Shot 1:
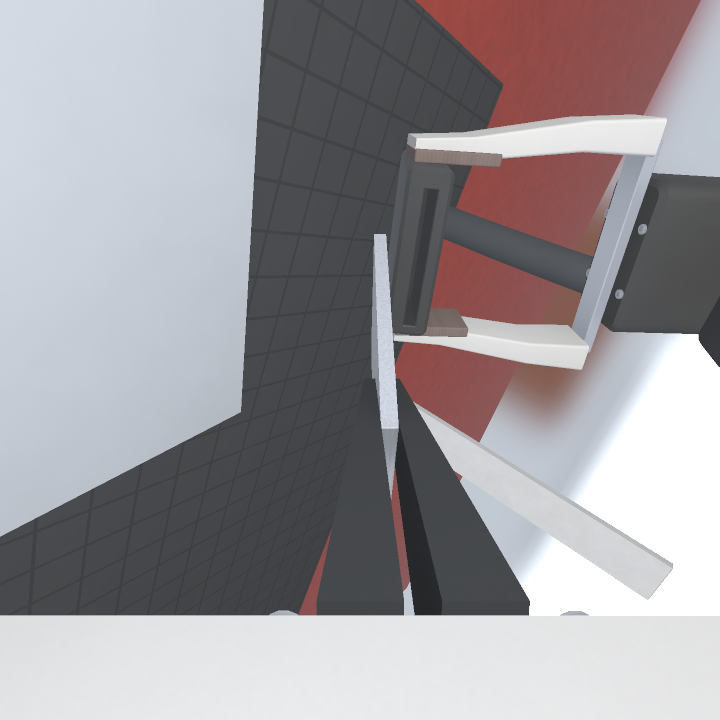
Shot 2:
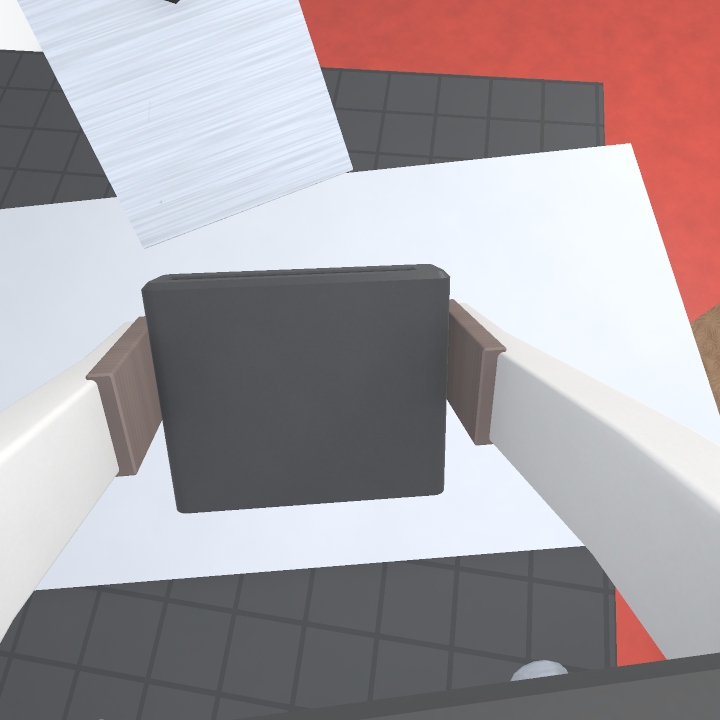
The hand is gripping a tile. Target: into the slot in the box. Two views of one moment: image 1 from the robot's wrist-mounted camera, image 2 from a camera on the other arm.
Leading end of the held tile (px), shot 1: [377, 296]
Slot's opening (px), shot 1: [419, 262]
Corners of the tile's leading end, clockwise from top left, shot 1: [374, 233], [386, 233], [380, 346], [371, 346]
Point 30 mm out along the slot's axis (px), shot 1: [424, 285]
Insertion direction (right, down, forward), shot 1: [0.04, -0.49, 0.87]
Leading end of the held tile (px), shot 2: [250, 208]
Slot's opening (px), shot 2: [293, 273]
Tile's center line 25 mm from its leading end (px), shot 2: [213, 120]
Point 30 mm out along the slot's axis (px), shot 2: [285, 154]
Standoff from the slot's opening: 17 mm
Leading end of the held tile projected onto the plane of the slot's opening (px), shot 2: [255, 267]
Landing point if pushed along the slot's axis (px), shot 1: [377, 283]
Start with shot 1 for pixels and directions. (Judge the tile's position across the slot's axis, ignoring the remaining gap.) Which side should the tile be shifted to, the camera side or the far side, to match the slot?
The camera side, 8 mm.
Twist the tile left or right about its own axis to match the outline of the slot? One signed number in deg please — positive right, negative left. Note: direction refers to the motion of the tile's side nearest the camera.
+5
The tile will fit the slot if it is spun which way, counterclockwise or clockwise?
clockwise
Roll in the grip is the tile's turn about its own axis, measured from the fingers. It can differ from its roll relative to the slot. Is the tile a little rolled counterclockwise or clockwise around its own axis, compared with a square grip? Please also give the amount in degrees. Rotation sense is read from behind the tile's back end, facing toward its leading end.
0 deg
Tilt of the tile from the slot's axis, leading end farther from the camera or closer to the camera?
Closer
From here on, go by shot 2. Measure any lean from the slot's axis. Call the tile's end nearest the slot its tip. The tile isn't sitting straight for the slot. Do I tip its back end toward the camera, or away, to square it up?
Away
